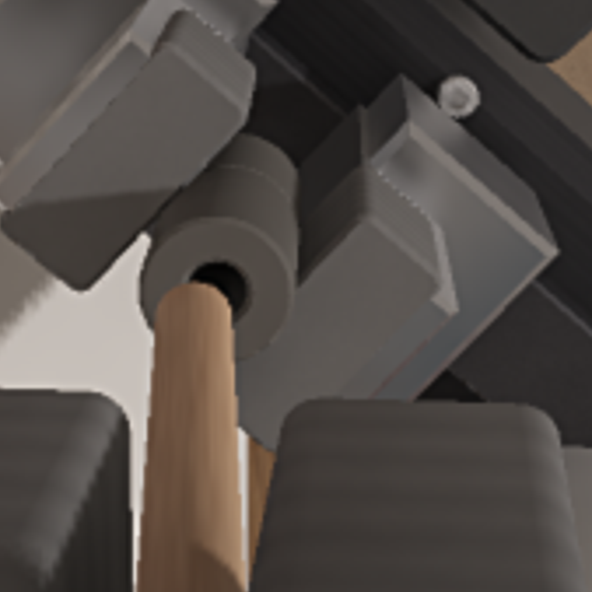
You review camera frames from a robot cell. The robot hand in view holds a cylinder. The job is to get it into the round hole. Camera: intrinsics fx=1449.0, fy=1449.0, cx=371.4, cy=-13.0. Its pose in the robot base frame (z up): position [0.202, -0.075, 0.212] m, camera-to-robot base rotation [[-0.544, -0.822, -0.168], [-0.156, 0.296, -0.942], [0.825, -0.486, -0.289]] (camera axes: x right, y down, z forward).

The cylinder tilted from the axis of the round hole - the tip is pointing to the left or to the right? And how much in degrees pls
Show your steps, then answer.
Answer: Tip at [193, 318]
20 mm back along its center line: [191, 486]
If it were straight, that would be at [152, 489]
The difference has a component of 37.4 px to the right
At about 20.94 px/mm, that's 37.4 / 20.94 = 1.8 mm
Its back end leans asin(1.8 / 20) = 5° that way, so its tip points to the left
Answer: left, 5 degrees
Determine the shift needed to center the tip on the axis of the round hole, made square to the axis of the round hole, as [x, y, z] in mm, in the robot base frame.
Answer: [-6.8, 1.1, -5.2]
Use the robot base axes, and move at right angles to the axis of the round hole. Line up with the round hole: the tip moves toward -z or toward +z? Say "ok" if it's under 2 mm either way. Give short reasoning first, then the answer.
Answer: Move to the right ≈ 1.1 mm, along [-0.72, -0.15, 0.68]
Move away from the viewer ≈ 8.6 mm, along [-0.70, 0.15, -0.70]
z: 1.1 × 0.68 + 8.6 × -0.7 = -5.3 mm
Answer: -z
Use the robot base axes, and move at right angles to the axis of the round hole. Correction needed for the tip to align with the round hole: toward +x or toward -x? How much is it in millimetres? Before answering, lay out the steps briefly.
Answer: Move to the right ≈ 1.1 mm, along [-0.72, -0.15, 0.68]
Move away from the viewer ≈ 8.6 mm, along [-0.70, 0.15, -0.70]
x: 1.1 × -0.72 + 8.6 × -0.7 = -6.8 mm
Answer: -x, 6.8 mm
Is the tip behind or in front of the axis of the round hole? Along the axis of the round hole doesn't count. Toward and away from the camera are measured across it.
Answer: in front
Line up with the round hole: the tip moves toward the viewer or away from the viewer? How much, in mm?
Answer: away, 8.6 mm
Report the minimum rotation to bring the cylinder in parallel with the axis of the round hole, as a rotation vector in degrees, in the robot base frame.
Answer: [-5, 1, -3]
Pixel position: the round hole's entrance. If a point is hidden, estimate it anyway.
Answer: [216, 293]
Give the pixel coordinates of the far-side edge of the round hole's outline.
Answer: [209, 321]
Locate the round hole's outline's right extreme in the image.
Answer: [245, 299]
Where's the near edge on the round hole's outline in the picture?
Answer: [222, 264]
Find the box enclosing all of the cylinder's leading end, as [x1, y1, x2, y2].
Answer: [155, 282, 231, 353]
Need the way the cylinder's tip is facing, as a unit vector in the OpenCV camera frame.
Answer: [-0.12, -0.18, 0.98]
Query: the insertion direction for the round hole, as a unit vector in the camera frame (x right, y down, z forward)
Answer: [-0.02, -0.19, 0.98]
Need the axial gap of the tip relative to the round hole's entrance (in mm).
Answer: 24.6 mm
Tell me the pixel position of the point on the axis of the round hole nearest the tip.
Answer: [183, 448]
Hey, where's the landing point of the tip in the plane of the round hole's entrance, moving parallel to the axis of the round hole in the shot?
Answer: [224, 189]
